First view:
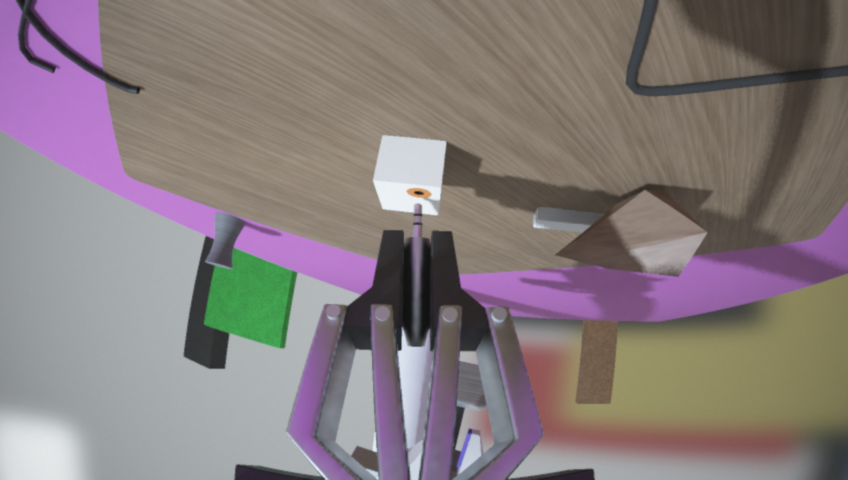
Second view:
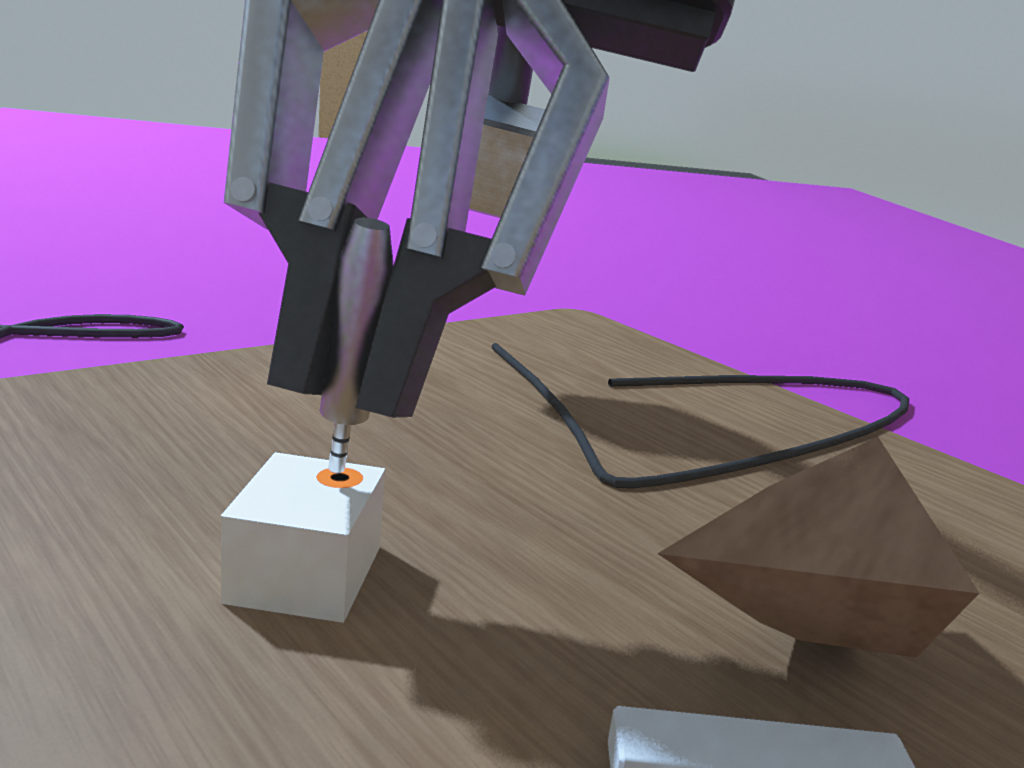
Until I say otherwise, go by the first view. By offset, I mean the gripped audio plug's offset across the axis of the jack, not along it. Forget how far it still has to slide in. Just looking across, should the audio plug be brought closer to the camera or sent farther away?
closer

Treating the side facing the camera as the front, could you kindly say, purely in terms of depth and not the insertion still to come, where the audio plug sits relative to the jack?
Behind it

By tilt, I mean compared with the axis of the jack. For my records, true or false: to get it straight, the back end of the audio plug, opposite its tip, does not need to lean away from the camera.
True

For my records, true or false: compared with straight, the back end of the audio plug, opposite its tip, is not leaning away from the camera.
False

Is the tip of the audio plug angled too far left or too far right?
Too far left

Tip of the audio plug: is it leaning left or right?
Left.
